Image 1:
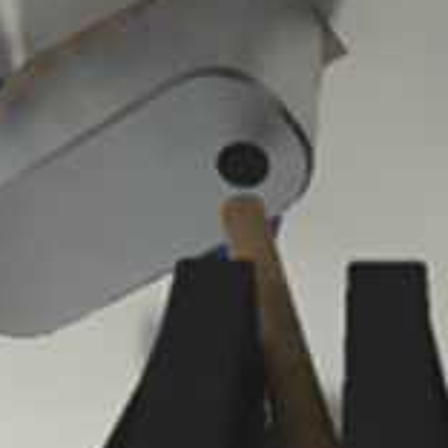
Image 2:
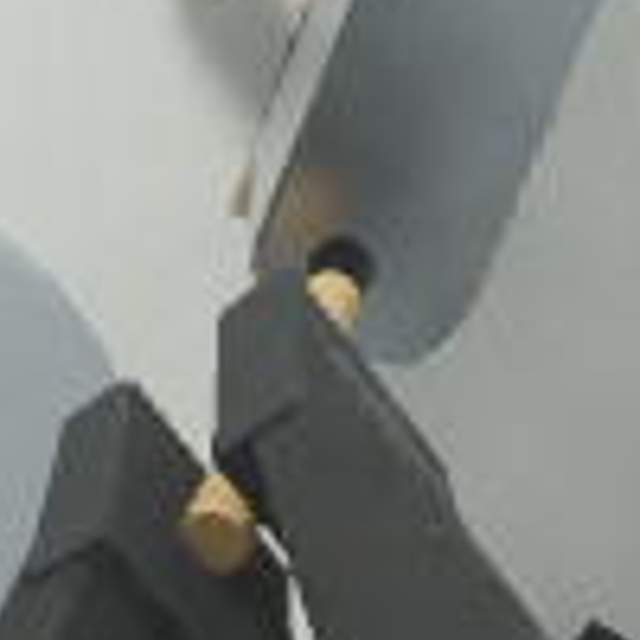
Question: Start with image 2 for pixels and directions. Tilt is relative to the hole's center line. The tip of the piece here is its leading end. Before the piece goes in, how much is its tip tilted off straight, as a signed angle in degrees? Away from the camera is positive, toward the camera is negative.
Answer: -4.8°
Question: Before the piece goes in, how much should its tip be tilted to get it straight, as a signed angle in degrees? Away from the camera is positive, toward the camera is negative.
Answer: +4.8°
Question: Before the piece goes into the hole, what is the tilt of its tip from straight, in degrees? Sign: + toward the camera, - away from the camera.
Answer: +4.8°
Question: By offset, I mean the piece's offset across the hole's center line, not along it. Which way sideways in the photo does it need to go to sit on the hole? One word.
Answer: right
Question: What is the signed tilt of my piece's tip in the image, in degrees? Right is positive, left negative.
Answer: 14.3°
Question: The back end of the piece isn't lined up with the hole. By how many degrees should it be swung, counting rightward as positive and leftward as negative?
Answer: +14.3°
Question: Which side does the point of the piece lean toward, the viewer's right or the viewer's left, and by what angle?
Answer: The viewer's right, 14.3°
